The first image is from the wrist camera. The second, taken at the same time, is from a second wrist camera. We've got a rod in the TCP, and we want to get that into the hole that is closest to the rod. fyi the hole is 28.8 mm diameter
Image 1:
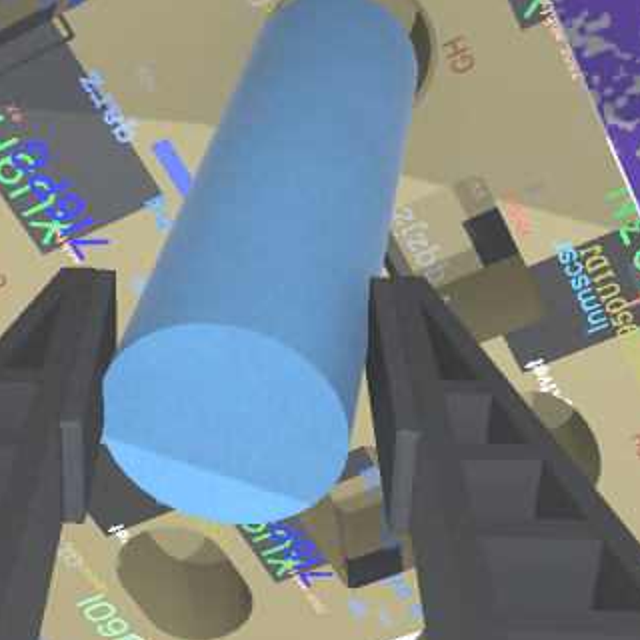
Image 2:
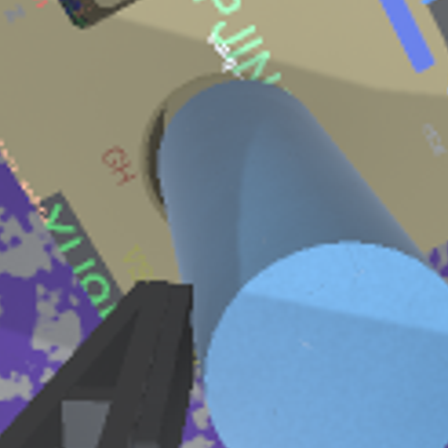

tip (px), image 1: [333, 70]
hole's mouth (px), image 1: [346, 58]
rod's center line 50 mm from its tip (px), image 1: [286, 219]
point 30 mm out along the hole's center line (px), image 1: [356, 136]
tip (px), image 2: [243, 164]
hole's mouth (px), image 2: [230, 162]
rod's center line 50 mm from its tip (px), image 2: [283, 249]
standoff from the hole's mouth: 3.6 mm
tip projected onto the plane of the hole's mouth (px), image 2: [244, 158]
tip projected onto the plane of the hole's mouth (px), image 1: [332, 61]
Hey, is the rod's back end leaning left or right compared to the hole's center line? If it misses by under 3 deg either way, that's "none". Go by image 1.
left
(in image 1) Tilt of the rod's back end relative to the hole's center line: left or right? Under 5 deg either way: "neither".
left
